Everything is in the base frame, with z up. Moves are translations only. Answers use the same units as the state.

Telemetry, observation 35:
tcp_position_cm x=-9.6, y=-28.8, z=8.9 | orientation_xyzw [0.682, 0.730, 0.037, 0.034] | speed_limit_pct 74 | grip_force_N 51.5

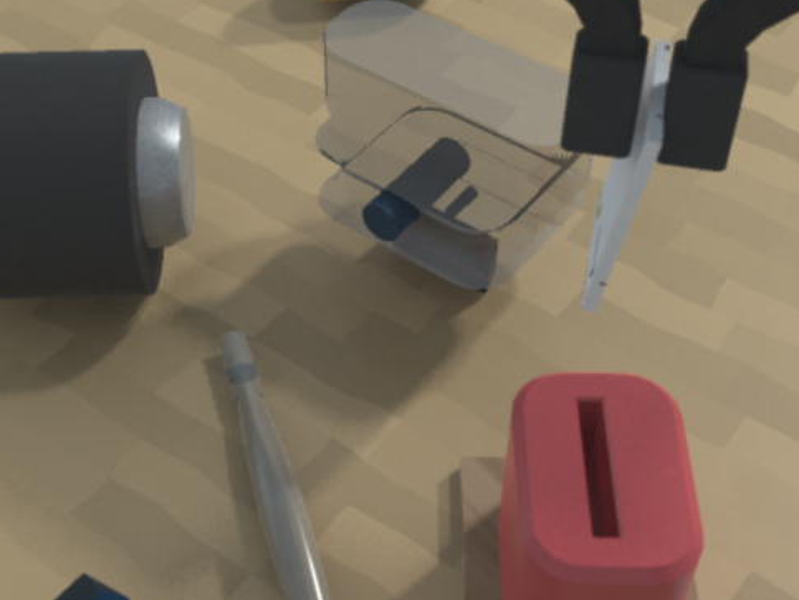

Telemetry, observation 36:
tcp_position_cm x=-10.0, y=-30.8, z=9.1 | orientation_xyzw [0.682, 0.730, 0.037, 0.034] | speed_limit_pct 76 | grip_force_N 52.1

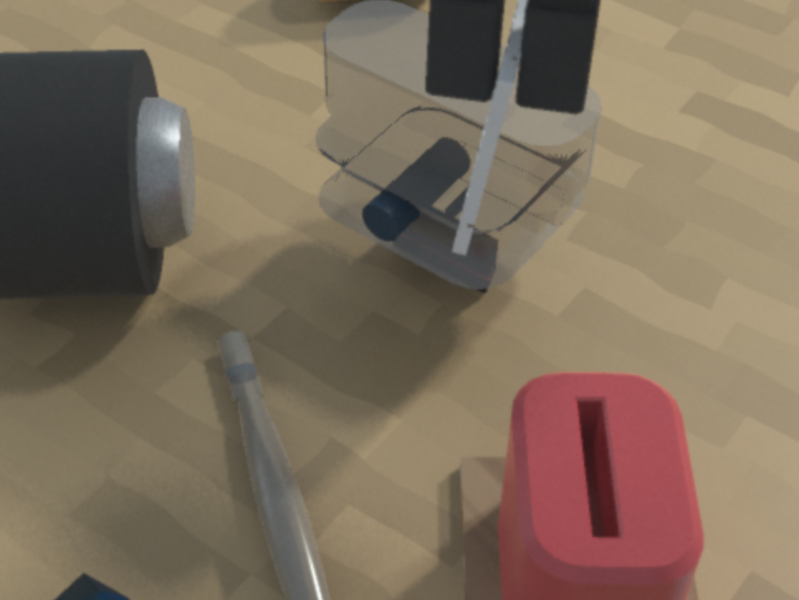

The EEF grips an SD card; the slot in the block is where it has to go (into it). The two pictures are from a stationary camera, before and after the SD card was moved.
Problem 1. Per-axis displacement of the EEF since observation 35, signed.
x=-0.4, y=-2.0, z=0.2
